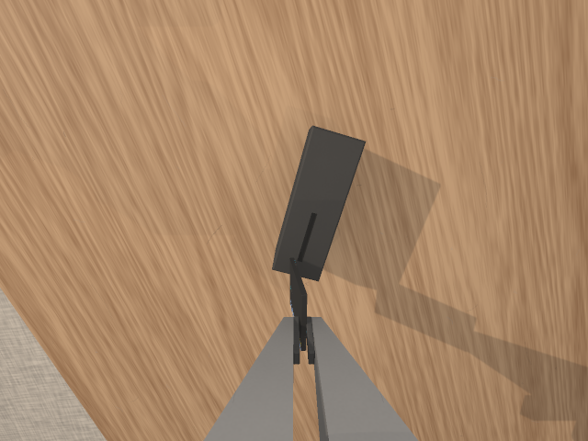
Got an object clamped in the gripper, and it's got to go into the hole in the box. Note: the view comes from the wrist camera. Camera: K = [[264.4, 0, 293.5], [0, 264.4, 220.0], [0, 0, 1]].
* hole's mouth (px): [306, 238]
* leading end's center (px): [291, 280]
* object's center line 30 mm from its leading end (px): [303, 320]
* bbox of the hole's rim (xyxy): [297, 212, 317, 262]
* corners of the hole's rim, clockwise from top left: [311, 212], [317, 214], [302, 262], [297, 260]
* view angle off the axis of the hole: 19 degrees
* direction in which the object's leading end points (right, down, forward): [-0.15, -0.27, 0.95]
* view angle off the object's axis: 30 degrees
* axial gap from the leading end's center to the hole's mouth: 1.5 mm
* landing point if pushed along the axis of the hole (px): [291, 279]

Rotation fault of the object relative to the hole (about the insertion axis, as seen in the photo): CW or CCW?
CCW

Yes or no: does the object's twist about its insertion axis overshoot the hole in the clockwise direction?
No

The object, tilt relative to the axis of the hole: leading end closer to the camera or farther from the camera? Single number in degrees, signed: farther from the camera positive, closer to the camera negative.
-1

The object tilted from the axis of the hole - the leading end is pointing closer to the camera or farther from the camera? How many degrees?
closer, 1 degree

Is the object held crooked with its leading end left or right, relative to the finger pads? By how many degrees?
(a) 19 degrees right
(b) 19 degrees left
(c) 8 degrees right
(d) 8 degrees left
d

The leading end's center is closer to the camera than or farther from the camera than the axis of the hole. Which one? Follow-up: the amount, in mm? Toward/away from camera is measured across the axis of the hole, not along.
farther, 20.7 mm

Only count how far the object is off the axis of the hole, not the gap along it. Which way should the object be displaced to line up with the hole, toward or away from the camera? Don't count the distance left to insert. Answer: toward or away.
toward
